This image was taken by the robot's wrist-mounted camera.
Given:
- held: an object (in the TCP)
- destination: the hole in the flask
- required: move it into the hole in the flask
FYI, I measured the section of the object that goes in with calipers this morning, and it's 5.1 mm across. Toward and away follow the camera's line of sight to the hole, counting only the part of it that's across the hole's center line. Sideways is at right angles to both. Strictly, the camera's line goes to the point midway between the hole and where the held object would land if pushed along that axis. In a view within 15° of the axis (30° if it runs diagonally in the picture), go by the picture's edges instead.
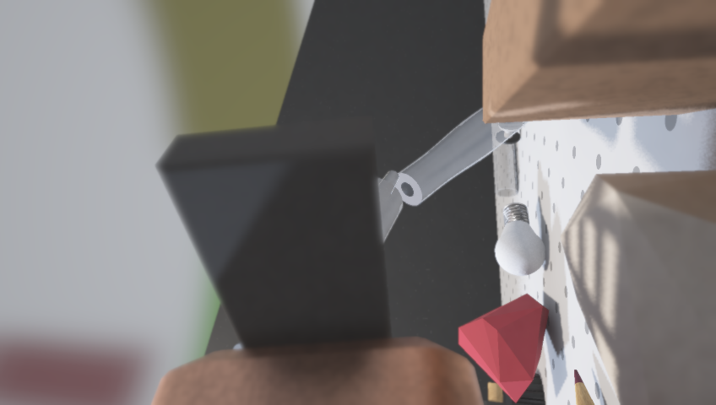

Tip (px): (393, 175)
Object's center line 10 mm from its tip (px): (382, 193)
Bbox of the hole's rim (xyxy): [401, 182, 413, 196]
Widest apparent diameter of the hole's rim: 16 px
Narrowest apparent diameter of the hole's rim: 10 px
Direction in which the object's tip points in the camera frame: [0.40, -0.59, 0.71]
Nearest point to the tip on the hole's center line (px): (397, 196)
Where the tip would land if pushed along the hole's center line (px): (403, 168)

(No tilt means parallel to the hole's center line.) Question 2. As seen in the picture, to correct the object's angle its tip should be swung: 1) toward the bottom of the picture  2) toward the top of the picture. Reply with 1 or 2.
1

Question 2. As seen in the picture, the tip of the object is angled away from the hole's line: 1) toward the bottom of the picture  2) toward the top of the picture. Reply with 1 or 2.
2

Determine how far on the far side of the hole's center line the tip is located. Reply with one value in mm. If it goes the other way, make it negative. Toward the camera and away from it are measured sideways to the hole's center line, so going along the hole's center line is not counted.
-4.8

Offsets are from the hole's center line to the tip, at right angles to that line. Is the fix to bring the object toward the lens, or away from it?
Away from the lens, 4.8 mm.

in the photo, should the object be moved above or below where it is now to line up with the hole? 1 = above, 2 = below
2

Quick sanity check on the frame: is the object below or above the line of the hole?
Above

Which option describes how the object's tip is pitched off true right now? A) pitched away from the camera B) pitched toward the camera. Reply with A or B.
A

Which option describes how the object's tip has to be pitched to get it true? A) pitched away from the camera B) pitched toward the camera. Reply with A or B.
B
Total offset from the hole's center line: 7.9 mm
